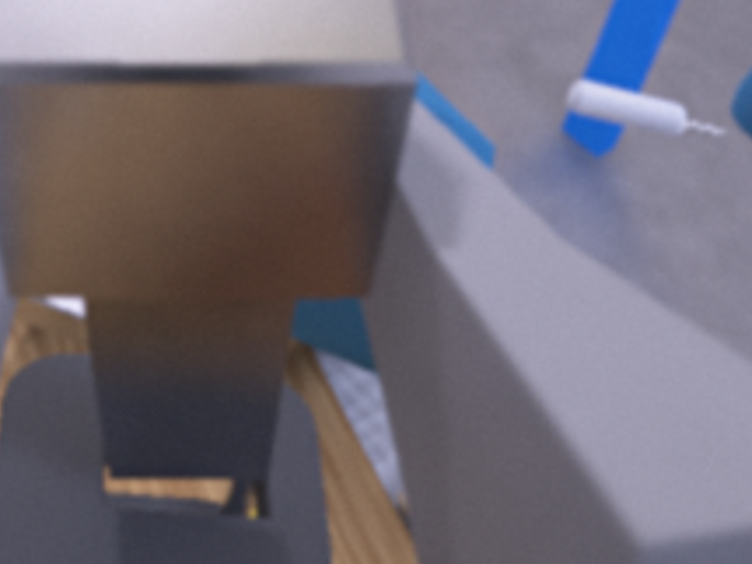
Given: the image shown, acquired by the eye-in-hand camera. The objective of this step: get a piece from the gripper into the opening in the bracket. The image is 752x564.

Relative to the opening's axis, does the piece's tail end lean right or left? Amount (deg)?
6° left
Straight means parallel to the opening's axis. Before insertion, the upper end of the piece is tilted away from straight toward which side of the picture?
Left
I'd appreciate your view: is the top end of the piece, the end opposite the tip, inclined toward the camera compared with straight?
Yes
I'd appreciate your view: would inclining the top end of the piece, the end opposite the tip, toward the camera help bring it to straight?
No
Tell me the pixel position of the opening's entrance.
(186, 478)
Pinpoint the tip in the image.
(188, 449)
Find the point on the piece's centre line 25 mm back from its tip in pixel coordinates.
(188, 368)
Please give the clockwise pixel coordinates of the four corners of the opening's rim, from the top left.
(106, 440), (262, 452), (268, 516), (104, 505)
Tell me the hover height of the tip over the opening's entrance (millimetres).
6.7
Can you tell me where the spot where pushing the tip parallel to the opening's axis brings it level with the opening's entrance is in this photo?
(181, 476)
